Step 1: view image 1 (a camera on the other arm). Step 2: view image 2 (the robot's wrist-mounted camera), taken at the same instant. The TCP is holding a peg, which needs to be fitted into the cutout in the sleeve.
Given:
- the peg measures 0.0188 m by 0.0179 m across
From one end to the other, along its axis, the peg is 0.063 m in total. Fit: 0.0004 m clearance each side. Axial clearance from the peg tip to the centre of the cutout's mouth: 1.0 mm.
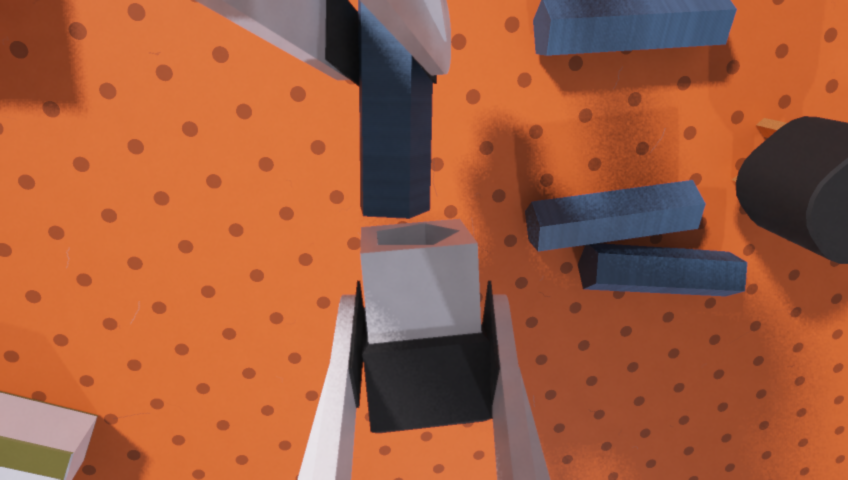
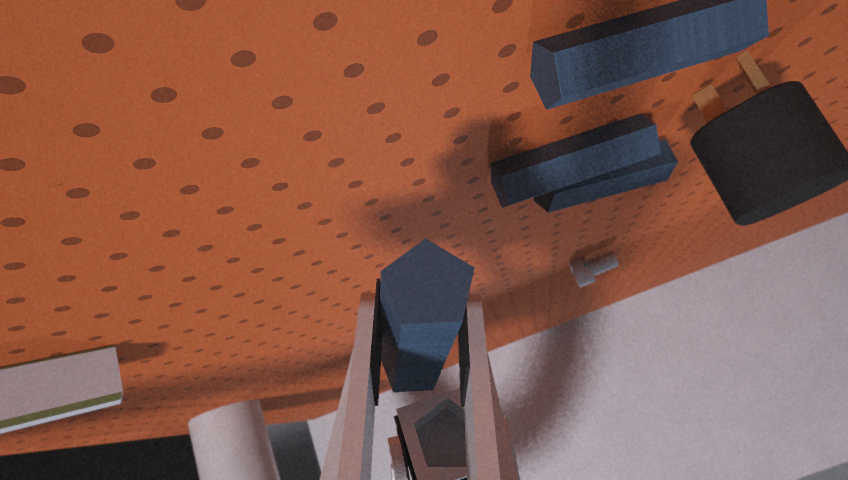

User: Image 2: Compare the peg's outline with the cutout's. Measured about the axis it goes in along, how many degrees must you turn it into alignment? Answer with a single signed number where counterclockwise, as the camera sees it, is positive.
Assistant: -4 degrees
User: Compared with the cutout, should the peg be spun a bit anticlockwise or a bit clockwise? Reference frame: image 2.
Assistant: clockwise
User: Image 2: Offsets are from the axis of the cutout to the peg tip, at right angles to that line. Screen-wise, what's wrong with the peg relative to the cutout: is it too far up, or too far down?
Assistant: It's too far up on the screen.
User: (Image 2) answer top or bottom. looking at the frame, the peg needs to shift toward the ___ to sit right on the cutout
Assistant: bottom
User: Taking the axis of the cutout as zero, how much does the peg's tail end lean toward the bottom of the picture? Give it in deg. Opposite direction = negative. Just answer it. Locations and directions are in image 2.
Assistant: -1
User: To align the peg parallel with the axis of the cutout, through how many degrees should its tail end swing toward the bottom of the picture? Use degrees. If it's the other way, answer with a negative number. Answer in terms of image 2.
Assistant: 1
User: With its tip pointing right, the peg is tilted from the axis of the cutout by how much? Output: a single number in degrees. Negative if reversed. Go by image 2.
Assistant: -5
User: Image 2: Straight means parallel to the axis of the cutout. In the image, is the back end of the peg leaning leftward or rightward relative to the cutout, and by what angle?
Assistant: Rightward, 5°
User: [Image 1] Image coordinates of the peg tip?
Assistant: (392, 211)
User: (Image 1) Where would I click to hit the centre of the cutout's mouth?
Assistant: (414, 234)
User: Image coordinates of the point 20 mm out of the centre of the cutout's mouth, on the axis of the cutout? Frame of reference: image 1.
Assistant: (408, 143)
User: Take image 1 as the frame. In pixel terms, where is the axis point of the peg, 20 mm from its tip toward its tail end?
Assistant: (392, 132)
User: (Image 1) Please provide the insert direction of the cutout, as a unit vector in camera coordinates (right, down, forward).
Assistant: [0.06, 0.96, 0.26]
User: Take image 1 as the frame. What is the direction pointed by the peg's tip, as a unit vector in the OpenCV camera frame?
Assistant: [-0.02, 0.97, 0.26]
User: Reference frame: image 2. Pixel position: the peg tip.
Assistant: (411, 363)
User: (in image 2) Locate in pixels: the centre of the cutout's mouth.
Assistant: (448, 435)
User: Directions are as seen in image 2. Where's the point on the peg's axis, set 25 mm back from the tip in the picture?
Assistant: (416, 339)
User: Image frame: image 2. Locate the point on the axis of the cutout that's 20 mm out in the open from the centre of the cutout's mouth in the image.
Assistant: (451, 426)
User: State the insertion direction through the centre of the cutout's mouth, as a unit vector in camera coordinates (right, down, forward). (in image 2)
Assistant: [0.00, 0.42, 0.91]
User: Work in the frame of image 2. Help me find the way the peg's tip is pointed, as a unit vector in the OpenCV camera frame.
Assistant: [-0.07, 0.44, 0.89]
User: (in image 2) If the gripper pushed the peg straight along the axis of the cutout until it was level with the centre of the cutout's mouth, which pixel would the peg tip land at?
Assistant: (411, 364)
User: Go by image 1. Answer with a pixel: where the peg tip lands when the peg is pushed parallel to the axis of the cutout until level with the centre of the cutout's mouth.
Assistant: (392, 214)
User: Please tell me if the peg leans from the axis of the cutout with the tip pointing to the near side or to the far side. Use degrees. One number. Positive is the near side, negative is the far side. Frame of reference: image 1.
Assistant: 0
